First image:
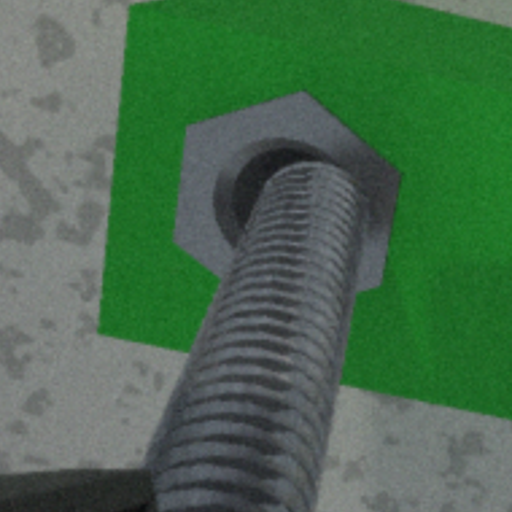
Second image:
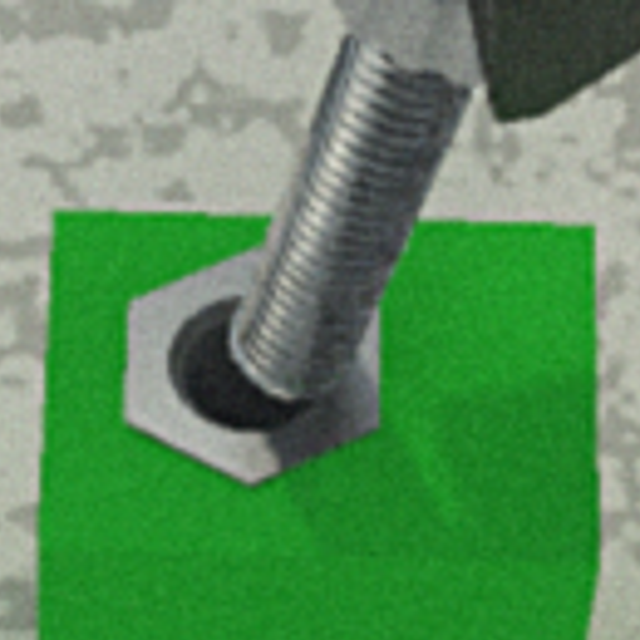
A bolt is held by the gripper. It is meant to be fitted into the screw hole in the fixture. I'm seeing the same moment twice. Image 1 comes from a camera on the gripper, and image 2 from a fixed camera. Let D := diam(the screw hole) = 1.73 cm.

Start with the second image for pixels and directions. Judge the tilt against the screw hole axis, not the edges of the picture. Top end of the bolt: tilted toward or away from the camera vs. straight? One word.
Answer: toward

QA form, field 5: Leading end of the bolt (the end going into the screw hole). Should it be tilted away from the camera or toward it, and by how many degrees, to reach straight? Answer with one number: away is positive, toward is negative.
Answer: -6.6°

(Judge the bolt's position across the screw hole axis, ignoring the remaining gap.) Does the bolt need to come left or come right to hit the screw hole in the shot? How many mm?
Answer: Left, 5 mm

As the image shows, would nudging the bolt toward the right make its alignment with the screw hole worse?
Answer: Yes

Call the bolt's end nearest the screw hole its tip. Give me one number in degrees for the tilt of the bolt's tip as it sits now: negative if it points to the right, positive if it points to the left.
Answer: +10.4°

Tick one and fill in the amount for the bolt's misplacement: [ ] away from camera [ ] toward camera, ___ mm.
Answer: Away from camera, 2 mm

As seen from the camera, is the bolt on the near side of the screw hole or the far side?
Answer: far
